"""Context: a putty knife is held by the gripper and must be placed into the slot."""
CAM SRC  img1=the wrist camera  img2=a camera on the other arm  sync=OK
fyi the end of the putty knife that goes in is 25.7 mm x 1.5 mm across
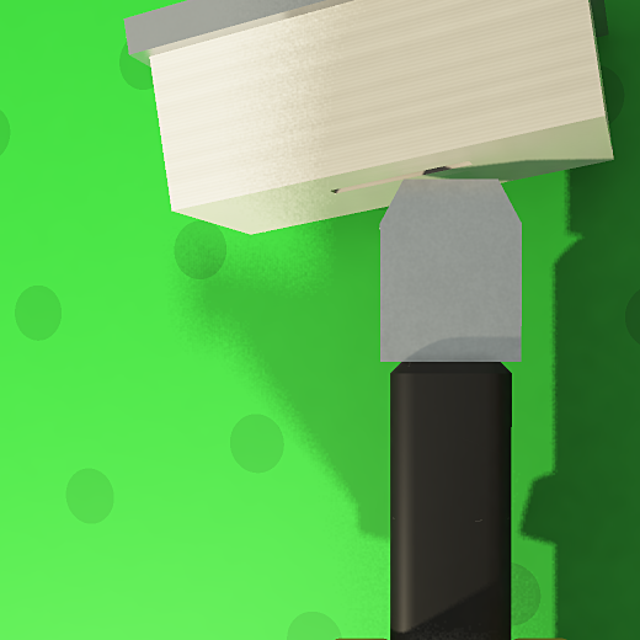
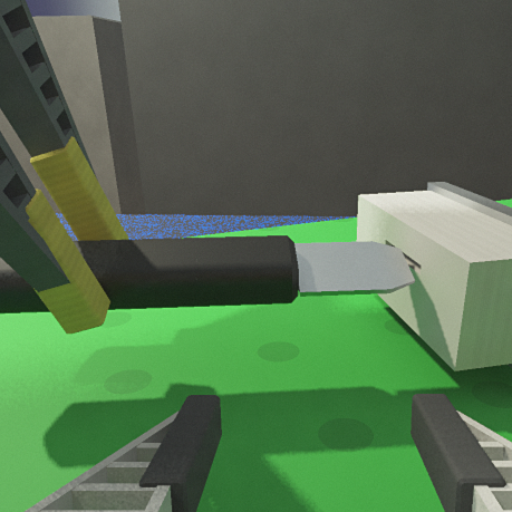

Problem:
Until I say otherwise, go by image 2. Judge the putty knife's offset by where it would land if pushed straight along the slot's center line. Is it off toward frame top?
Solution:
No
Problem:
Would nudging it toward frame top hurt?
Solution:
No
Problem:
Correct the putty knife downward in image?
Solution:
No
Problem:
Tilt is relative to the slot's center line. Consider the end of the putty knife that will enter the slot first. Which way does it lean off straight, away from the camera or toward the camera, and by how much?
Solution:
Toward the camera, 8°
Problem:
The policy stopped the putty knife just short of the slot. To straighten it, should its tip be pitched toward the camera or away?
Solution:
Its tip should be pitched away from the camera.
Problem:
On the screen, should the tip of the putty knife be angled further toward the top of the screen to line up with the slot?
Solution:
Yes
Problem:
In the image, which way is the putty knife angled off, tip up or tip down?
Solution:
Tip down
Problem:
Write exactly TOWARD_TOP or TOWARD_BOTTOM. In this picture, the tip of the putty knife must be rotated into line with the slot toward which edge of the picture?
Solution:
TOWARD_TOP
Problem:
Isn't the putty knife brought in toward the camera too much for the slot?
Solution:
Yes
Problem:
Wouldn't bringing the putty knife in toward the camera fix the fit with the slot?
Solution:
No
